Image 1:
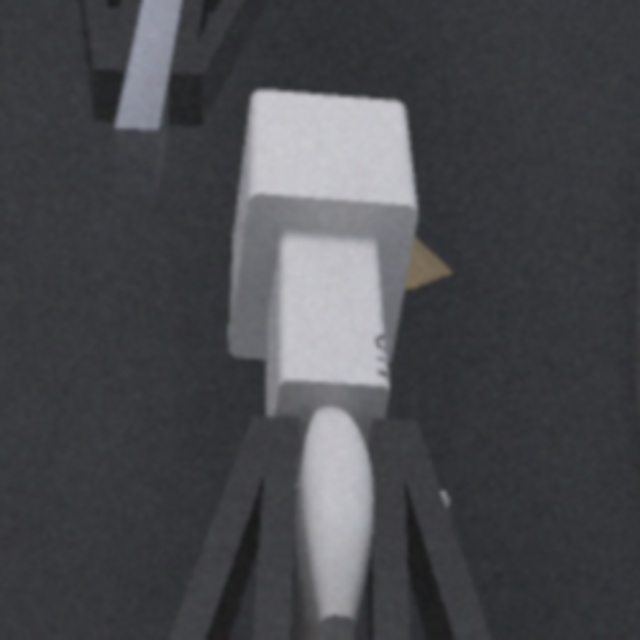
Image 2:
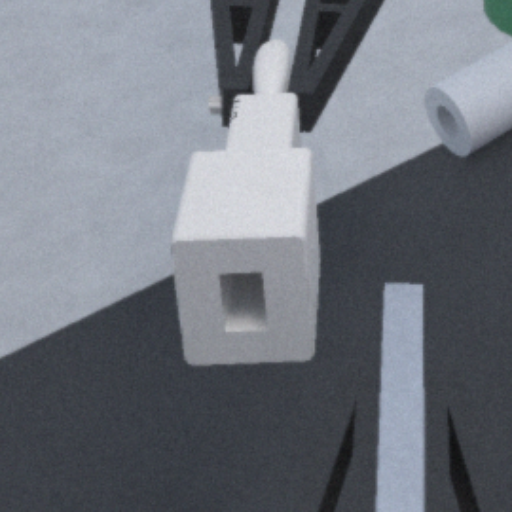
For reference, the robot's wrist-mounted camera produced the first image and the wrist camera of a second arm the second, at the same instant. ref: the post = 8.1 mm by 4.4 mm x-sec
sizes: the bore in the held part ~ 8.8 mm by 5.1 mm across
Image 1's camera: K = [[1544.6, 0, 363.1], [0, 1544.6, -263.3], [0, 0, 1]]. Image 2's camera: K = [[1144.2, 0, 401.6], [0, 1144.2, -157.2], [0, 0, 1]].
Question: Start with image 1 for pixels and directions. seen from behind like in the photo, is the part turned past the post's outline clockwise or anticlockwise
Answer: clockwise
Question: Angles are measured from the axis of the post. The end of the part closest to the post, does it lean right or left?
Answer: It leans left.
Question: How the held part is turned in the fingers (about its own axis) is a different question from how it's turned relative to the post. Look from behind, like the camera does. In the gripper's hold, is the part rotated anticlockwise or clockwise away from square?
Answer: It's rotated clockwise by 5 degrees.
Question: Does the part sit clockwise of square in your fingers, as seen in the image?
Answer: Yes
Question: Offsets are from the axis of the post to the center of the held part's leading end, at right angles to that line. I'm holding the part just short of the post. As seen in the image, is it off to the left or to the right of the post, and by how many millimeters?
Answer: To the right, 18.7 mm
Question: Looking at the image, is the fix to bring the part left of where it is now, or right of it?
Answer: The fix is to bring it left.
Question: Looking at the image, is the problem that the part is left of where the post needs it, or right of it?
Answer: It's right of it.
